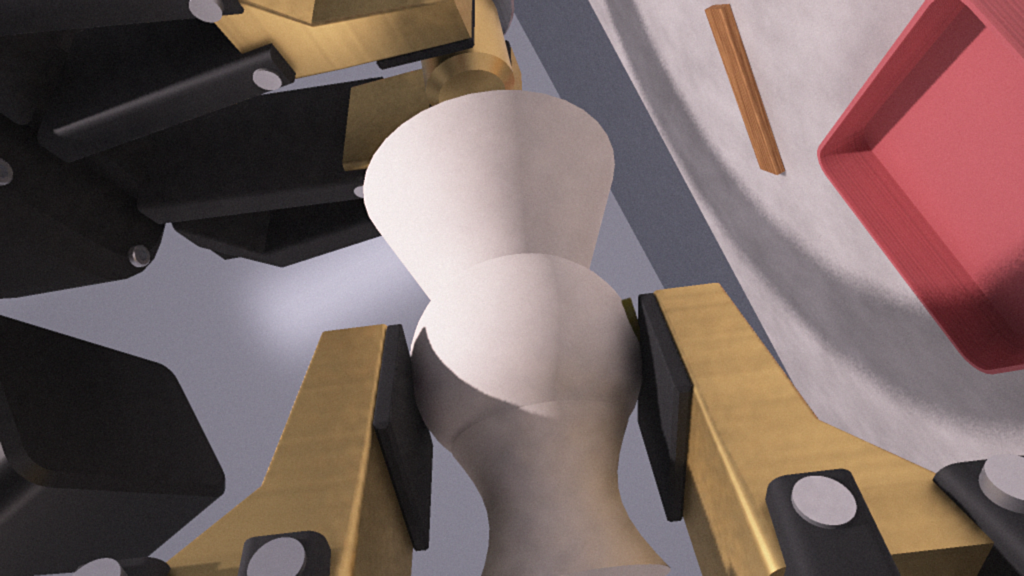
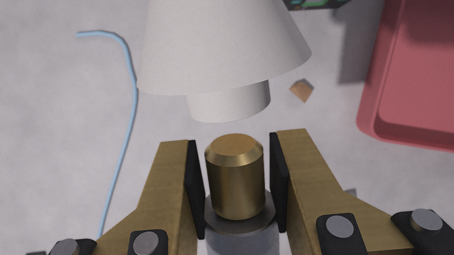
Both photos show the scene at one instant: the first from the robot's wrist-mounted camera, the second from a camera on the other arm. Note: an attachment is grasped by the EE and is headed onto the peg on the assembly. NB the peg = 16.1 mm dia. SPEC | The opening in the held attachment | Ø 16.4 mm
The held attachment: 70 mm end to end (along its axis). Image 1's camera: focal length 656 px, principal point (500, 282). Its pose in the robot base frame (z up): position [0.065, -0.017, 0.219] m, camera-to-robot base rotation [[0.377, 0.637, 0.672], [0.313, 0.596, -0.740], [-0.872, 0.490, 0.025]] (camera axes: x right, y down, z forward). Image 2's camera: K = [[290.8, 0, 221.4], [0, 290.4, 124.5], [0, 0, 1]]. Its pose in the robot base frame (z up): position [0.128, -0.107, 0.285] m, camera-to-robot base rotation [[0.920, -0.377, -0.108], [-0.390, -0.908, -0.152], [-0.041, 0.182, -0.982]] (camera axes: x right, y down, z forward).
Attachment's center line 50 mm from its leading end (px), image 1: (536, 418)
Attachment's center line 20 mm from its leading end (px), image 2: (214, 22)
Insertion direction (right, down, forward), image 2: [0.10, 0.90, 0.43]
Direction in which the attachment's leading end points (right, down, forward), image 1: [-0.16, -0.82, 0.55]
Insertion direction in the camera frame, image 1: [-0.17, -0.86, 0.48]
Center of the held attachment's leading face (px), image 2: (229, 105)
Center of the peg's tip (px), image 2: (232, 143)
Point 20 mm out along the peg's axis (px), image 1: (490, 184)
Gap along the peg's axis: 11.0 mm
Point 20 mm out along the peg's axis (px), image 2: (225, 70)
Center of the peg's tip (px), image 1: (472, 95)
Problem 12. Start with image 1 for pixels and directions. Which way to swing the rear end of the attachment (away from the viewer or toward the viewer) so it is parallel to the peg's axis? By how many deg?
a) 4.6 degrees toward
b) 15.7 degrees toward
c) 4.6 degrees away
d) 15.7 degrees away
c
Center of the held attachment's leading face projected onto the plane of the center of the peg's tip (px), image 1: (472, 96)
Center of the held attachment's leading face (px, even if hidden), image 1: (481, 143)
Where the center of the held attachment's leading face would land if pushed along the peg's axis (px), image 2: (233, 143)
